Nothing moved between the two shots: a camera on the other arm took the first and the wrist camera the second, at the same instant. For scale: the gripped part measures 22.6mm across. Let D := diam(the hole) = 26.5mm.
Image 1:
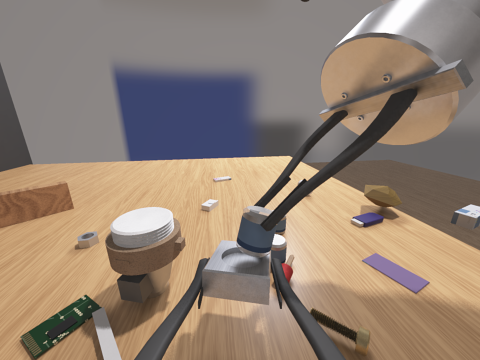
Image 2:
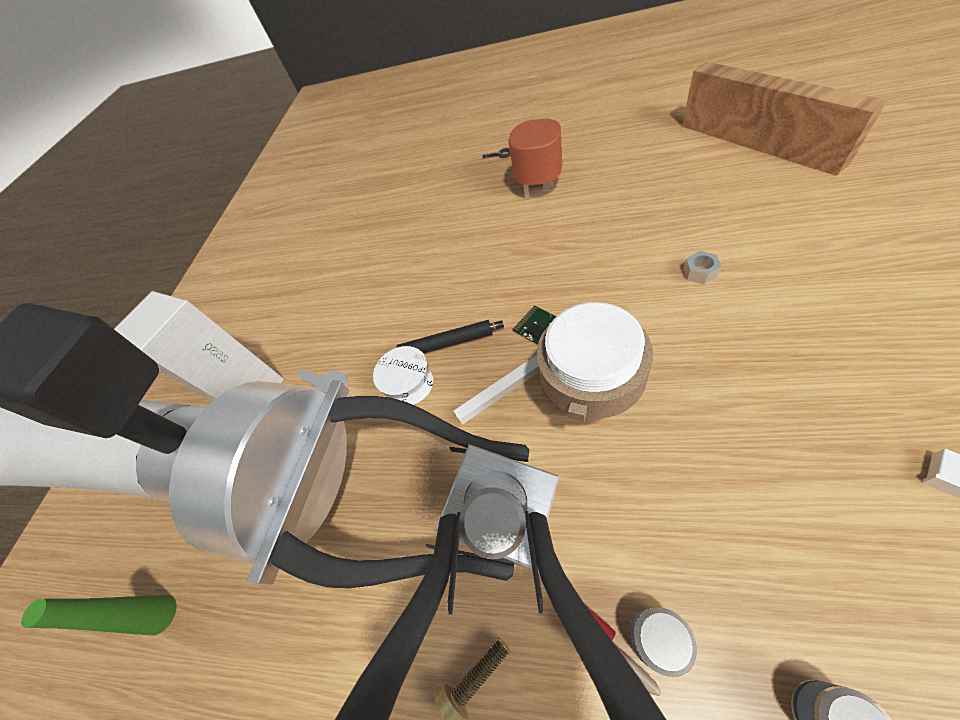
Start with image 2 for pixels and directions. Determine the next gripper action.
Swing the gripped part's rear end 2° right and 11° up in the image, pivoting on its leading end. Shift the gripped part 7 mm up in the image. Then guide it straight in.

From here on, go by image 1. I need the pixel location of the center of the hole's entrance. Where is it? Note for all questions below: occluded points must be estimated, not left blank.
(242, 256)

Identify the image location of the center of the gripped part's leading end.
(252, 249)

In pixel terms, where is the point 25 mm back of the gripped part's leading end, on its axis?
(261, 212)

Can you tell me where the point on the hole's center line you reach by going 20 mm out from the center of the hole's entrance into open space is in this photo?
(242, 226)

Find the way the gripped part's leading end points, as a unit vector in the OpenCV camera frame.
[-0.21, 0.97, 0.12]

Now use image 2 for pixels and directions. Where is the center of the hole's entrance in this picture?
(495, 502)

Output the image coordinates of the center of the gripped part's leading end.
(495, 518)

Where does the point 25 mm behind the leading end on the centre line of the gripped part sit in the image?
(492, 522)

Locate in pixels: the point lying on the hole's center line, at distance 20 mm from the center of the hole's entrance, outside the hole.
(495, 492)

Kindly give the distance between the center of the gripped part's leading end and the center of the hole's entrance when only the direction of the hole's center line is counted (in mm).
4 mm

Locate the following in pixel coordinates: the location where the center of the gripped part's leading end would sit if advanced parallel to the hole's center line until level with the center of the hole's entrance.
(495, 519)

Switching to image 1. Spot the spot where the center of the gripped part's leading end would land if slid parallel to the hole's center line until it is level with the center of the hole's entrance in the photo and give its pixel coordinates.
(252, 255)
